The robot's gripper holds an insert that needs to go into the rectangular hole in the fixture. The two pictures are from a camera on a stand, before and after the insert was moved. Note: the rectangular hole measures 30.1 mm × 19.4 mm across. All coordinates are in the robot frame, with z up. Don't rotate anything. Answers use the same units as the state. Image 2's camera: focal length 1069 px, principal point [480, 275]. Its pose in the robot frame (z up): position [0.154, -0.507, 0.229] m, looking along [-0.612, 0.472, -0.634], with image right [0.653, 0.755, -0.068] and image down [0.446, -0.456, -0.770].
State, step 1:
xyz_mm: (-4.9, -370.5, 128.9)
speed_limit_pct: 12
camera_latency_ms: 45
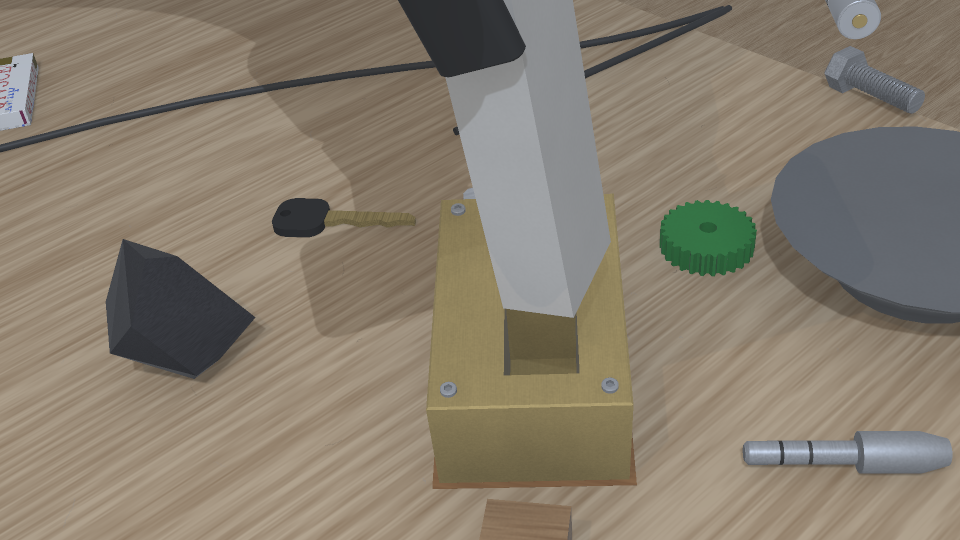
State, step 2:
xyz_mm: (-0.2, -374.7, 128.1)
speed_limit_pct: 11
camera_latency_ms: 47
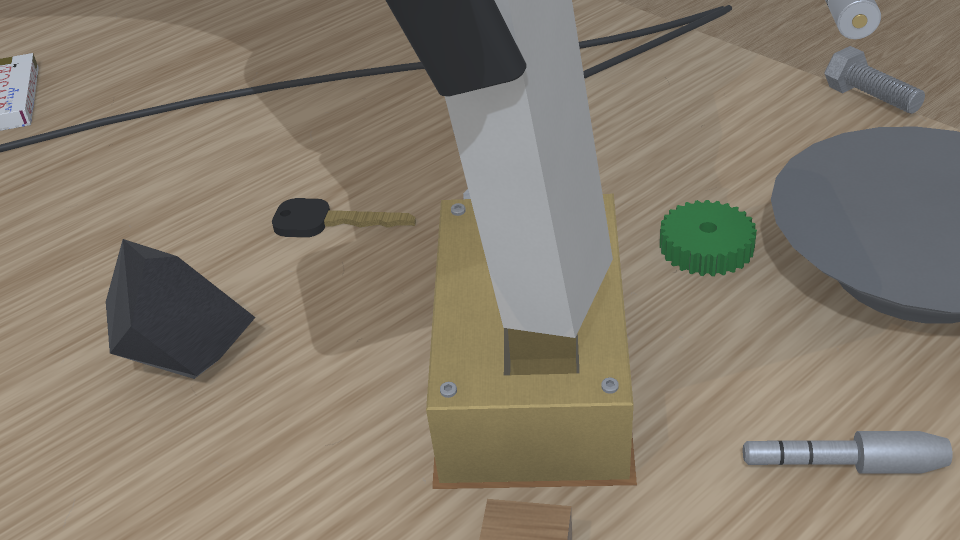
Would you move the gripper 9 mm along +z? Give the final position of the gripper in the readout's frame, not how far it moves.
(-0.2, -374.7, 137.1)
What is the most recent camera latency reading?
47 ms
